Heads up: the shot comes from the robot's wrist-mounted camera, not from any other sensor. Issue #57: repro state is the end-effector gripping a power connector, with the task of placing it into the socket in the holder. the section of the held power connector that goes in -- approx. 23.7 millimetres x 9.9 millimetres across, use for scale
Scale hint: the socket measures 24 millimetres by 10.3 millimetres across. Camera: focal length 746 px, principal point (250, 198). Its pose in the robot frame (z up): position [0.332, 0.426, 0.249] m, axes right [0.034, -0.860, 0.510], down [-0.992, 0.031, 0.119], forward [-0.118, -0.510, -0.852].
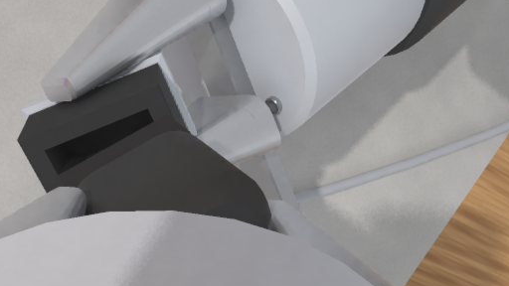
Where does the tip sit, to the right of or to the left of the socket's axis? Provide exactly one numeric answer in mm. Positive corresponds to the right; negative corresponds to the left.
4.2
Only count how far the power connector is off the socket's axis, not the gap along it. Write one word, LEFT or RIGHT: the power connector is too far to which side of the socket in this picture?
RIGHT
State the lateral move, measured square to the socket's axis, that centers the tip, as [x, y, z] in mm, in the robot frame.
[-3.1, 3.9, -2.7]
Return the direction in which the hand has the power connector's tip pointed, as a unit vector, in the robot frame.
[0.17, -0.16, -0.97]
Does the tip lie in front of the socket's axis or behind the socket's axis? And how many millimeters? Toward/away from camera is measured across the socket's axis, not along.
in front, 3.7 mm
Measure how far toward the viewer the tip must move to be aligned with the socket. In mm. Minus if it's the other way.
-3.7
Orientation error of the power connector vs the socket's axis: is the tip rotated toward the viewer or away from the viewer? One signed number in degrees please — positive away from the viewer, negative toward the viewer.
9
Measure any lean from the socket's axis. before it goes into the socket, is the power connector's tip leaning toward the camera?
no
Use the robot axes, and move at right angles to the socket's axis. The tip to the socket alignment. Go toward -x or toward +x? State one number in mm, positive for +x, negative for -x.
-3.1
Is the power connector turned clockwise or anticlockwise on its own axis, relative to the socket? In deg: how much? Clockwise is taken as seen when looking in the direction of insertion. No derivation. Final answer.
anticlockwise, 3°
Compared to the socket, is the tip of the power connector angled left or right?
Left.
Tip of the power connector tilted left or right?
Left
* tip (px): (125, 165)
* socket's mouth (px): (106, 150)
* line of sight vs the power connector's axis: 19°
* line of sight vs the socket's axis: 21°
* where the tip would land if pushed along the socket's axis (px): (128, 136)
